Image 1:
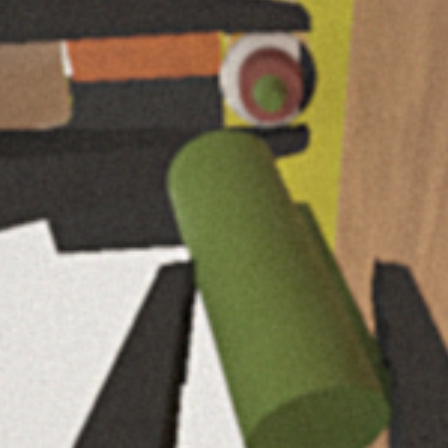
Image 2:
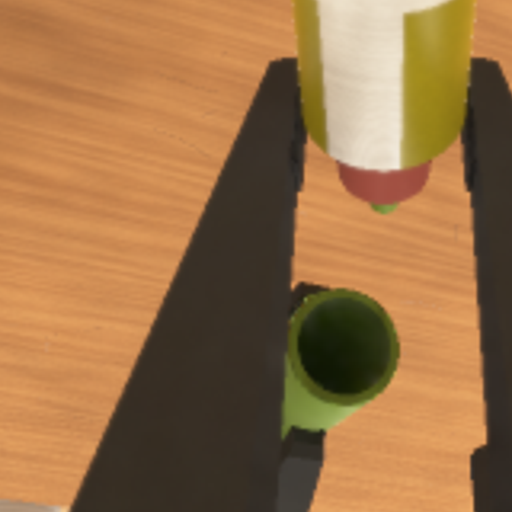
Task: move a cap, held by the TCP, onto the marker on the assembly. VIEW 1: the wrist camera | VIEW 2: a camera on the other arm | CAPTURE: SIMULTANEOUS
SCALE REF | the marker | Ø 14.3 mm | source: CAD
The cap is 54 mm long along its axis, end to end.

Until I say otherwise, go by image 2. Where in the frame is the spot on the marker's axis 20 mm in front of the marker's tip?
(384, 279)

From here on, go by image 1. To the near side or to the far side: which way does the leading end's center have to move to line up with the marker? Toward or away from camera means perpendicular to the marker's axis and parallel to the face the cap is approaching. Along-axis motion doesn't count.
Near side

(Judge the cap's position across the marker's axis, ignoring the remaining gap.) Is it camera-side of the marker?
No.

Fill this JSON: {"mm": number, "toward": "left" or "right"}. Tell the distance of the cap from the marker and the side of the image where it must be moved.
{"mm": 8, "toward": "right"}

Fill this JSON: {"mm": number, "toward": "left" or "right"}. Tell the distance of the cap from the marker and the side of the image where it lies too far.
{"mm": 8, "toward": "left"}

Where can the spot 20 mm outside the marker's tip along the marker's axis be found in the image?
(272, 130)

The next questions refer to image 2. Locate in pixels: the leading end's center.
(344, 344)

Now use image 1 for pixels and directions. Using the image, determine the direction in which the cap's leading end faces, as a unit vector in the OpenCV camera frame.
[-0.26, -0.69, 0.67]

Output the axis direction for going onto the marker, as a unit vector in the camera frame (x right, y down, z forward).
[-0.01, -0.48, 0.88]

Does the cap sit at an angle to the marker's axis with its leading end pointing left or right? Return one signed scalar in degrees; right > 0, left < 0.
-15

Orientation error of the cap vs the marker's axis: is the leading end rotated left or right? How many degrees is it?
15 degrees left

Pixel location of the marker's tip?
(270, 101)

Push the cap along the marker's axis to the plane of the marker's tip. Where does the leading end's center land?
(227, 133)

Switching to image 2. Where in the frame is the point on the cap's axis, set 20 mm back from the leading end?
(316, 372)

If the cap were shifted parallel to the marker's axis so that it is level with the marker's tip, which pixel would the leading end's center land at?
(338, 252)

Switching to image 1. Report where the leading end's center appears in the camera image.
(222, 176)

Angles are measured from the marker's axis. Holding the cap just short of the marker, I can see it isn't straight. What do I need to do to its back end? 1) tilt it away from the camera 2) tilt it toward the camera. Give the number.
2

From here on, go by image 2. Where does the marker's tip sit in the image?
(384, 202)

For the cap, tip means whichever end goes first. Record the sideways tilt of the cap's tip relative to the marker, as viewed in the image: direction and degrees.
Right, 16°

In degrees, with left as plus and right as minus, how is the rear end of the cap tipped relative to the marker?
+16°
